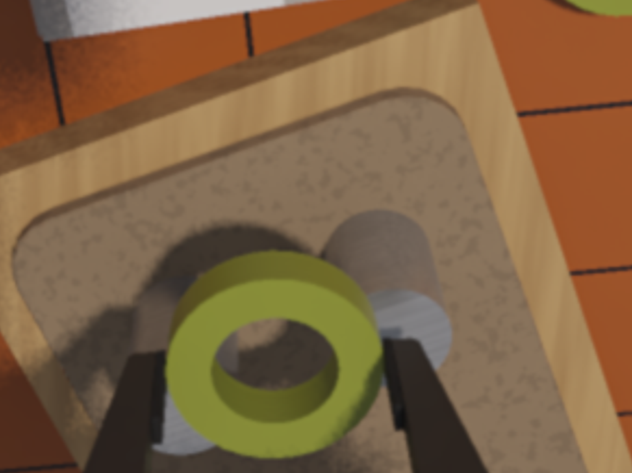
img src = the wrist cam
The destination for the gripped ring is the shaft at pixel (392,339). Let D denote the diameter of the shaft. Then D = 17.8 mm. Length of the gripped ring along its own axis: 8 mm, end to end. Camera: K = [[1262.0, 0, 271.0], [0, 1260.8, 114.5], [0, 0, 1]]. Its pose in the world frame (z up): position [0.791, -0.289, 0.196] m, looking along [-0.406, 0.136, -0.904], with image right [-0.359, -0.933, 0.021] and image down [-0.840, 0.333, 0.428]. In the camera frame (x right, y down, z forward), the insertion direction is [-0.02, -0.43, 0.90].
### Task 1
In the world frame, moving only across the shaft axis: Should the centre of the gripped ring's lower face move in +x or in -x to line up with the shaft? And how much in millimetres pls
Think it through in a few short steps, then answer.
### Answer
Move right ≈ 17.6 mm, along [-0.25, -0.97, 0.00]
Move away from the camera ≈ 3.3 mm, along [-0.97, 0.25, 0.00]
x: 17.6 × -0.25 + 3.3 × -0.97 = -7.6 mm
=> -x, 7.6 mm
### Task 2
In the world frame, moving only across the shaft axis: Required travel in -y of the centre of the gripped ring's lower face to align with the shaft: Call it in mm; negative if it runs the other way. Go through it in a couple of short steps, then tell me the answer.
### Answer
Move right ≈ 17.6 mm, along [-0.25, -0.97, 0.00]
Move away from the camera ≈ 3.3 mm, along [-0.97, 0.25, 0.00]
y: 17.6 × -0.97 + 3.3 × 0.25 = -16.2 mm
=> 16.2
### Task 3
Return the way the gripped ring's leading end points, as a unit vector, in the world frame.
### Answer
[0.00, 0.01, -1.00]
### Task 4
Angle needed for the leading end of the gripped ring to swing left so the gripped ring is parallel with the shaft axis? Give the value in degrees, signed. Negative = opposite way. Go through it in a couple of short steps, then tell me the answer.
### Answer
Leading end at [273, 339]
10 mm back along its center line: [275, 381]
If it were straight, that would be at [275, 381]
The difference has a component of 0.7 px right
At about 7.11 px/mm, that's 0.7 / 7.11 = 0.1 mm
Its back end leans asin(0.1 / 10) = 1° that way, so its leading end points left
=> -1
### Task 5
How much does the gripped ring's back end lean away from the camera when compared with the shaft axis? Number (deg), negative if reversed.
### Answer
0
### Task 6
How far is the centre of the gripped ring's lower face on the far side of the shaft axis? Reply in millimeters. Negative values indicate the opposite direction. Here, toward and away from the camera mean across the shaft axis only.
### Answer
-3.3
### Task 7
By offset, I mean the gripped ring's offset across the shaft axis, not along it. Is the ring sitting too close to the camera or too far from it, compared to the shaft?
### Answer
Too close
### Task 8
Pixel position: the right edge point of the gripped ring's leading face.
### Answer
[377, 328]
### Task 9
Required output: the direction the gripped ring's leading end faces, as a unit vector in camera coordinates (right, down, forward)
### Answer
[-0.03, -0.42, 0.91]
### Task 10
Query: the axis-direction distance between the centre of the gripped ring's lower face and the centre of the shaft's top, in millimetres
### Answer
1.7 mm
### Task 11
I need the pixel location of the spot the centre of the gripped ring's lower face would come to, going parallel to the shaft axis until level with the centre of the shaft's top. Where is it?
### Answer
[273, 333]
